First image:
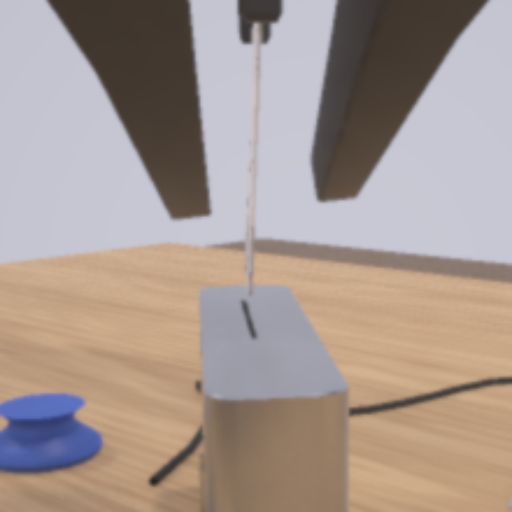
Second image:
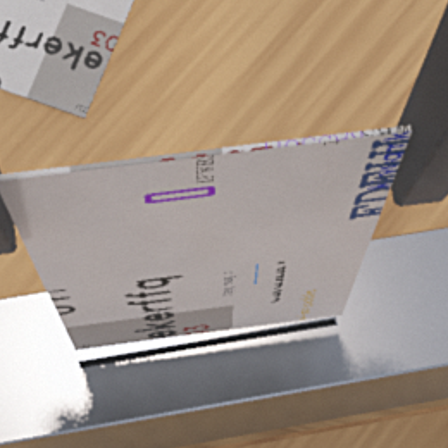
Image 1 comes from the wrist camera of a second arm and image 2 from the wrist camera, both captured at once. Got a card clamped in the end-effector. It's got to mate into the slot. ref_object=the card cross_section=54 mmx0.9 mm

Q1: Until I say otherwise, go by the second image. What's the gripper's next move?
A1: Tilt the card's back end 3° down in the image, pivoting on its tip. Roll it 2° counterclockwise, as seen from its back end. Then push it straight in.
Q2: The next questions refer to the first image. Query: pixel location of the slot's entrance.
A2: (248, 317)
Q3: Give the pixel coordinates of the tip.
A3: (248, 280)
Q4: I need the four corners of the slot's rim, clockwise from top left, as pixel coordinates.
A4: (240, 300), (245, 300), (257, 337), (251, 337)
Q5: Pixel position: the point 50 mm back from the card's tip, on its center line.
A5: (254, 100)
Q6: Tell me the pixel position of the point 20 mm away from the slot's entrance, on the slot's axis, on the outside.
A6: (246, 247)
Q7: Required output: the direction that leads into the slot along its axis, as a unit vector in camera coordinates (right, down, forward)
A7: [0.01, 0.99, 0.16]
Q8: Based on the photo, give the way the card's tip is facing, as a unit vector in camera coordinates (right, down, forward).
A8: [-0.05, 0.99, 0.14]
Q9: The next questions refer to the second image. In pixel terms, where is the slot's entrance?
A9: (209, 342)
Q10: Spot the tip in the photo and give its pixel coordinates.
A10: (209, 331)
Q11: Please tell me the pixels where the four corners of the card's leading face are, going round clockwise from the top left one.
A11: (81, 346), (334, 312), (335, 316), (82, 350)
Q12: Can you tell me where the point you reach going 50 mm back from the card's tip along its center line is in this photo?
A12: (208, 246)
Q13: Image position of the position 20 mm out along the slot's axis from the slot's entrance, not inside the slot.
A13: (211, 321)
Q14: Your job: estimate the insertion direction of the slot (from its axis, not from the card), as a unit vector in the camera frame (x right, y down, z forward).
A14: [-0.09, 0.23, 0.97]
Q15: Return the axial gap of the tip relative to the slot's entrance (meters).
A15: 0.0104 m
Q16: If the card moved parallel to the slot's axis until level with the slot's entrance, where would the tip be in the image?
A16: (208, 341)
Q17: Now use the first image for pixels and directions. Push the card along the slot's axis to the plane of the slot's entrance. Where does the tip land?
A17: (248, 317)
